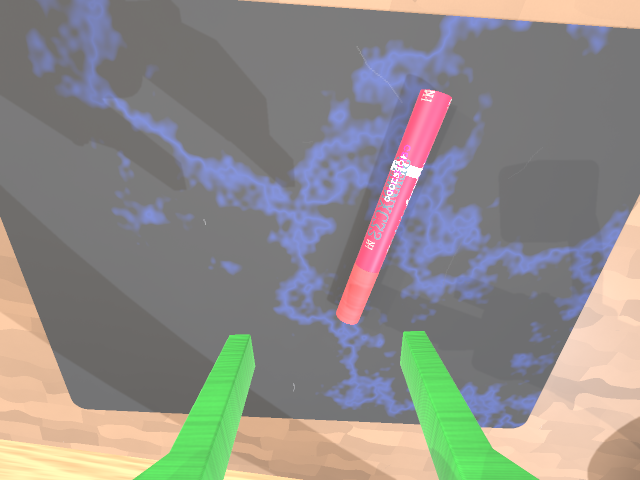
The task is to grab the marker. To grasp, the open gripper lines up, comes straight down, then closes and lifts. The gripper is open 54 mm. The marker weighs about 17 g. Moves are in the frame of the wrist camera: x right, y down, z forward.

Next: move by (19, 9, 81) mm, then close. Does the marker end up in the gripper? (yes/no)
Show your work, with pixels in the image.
Open fingertips: (311, 315) and (393, 313)
Their height above the table: 13 mm
Way in: clear.
The fingers overlap it by 3 mm from their tips.
They meet a corner or a slope.
That's too steep for friction to hold.
Answer: no
